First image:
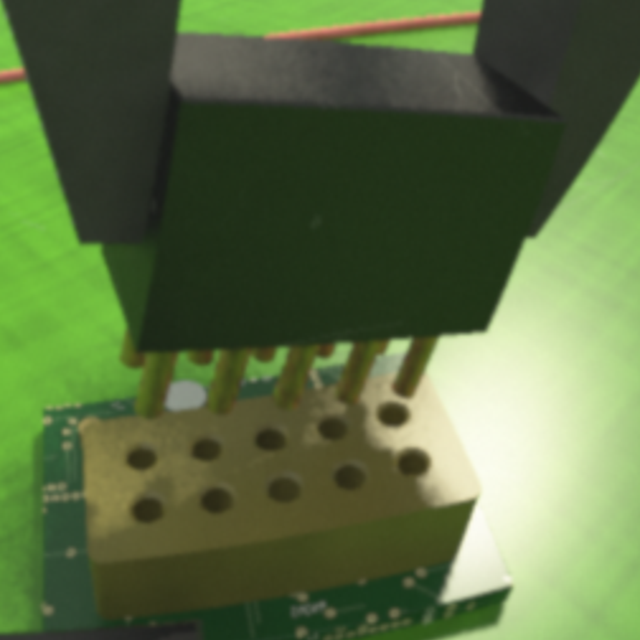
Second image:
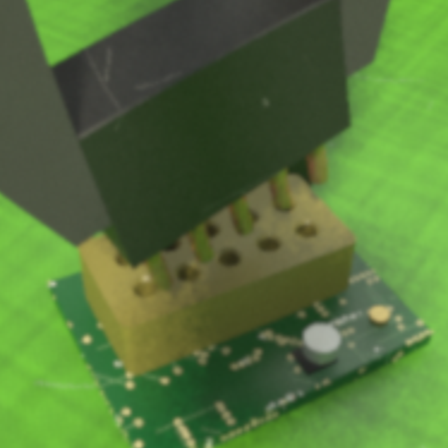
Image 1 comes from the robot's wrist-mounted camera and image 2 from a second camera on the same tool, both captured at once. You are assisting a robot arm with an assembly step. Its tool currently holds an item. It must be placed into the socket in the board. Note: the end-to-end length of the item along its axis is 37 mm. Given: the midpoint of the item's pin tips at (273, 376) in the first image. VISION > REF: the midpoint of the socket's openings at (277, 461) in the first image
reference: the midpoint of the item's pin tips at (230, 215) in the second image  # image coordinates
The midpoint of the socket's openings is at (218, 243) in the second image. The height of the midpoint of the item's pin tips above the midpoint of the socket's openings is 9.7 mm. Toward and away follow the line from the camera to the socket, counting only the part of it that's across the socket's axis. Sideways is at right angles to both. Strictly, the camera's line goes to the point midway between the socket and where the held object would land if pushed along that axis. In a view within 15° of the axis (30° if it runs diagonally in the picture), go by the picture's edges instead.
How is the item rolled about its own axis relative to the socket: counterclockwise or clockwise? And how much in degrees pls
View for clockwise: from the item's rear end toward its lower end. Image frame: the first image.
Counterclockwise, 6.7°
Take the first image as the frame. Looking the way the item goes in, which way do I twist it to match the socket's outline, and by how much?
Clockwise, 6.7°
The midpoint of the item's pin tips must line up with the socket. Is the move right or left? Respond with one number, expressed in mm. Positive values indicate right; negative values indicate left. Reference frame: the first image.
+1.1
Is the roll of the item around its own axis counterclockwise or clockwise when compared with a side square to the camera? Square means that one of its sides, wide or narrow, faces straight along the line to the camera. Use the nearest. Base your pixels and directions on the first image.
Counterclockwise
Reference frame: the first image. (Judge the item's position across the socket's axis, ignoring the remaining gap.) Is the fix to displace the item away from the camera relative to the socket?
No
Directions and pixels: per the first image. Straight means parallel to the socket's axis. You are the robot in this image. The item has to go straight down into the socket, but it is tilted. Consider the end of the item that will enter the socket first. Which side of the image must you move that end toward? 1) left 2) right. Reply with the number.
2
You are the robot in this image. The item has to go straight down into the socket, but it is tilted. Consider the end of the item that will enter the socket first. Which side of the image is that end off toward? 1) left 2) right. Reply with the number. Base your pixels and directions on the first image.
1
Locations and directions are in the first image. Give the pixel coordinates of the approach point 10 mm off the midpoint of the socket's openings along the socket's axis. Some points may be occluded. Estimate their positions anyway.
(282, 400)
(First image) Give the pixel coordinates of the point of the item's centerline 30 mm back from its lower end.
(343, 135)
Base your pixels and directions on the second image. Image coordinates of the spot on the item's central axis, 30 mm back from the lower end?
(191, 71)
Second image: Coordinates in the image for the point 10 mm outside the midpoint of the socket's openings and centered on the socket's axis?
(218, 199)
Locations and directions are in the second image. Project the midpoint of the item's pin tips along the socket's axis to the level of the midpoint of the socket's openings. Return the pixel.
(229, 258)
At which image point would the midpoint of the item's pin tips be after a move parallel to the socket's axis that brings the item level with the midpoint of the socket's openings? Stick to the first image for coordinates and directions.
(270, 435)
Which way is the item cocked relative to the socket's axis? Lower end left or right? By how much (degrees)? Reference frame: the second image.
Right, 12.0°
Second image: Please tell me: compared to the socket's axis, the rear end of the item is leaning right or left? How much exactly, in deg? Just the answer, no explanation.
Left, 12.0°
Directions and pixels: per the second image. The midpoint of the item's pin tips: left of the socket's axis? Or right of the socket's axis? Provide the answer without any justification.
Right
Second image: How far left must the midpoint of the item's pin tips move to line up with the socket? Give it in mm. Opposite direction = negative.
+2.0
